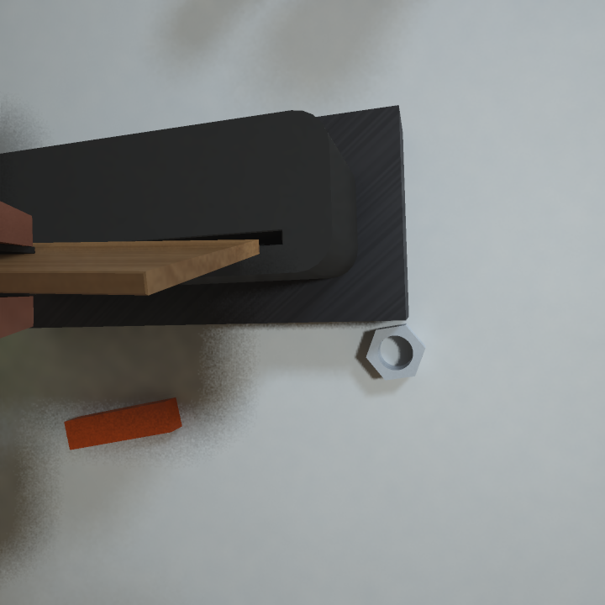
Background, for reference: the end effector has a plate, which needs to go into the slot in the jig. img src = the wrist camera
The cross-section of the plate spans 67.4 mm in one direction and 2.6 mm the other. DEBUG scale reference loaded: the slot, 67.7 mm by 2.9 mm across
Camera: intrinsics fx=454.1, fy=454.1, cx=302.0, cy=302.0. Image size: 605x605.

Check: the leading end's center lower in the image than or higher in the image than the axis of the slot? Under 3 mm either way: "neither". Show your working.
Leading end at (99, 248), slot at (143, 247)
Gap along the axis ≈ 15.7 mm
Pushed straight in, it lands at (146, 254)
Its miss has a component of 7.0 px toward the bottom of the picture
Scale that way ≈ 4.29 px/mm
Offset = 7.0 / 4.29 = 1.6 mm
Answer: neither
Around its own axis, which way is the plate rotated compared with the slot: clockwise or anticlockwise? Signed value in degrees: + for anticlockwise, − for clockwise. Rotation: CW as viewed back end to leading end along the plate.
-3
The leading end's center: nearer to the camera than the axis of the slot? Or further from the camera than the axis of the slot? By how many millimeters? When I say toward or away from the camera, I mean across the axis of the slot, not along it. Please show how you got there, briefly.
Leading end at (99, 248), slot at (143, 247)
Gap along the axis ≈ 15.7 mm
Pushed straight in, it lands at (146, 254)
Its miss has a component of 3.4 px nearer to the camera
Scale that way ≈ 3.74 px/mm
Offset = 3.4 / 3.74 = 0.9 mm
Answer: nearer, 0.9 mm
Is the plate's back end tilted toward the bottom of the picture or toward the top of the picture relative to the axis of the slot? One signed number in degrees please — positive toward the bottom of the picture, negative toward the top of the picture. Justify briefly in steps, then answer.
Leading end at (99, 248)
20 mm back along its center line: (17, 262)
If it were straight, that would be at (11, 236)
The difference has a component of 25.0 px toward the bottom of the picture
At about 6.32 px/mm, that's 25.0 / 6.32 = 4.0 mm
Its back end leans asin(4.0 / 20) = 12° that way, so its leading end points toward the top of the picture
Answer: 12
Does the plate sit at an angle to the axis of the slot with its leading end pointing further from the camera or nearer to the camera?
further
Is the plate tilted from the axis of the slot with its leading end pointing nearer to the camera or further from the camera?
further
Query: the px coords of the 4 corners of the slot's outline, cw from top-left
(27, 249), (281, 230), (281, 244), (27, 261)
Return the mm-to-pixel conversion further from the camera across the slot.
3.7
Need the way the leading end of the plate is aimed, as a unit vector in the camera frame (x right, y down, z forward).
[0.23, -0.22, 0.95]
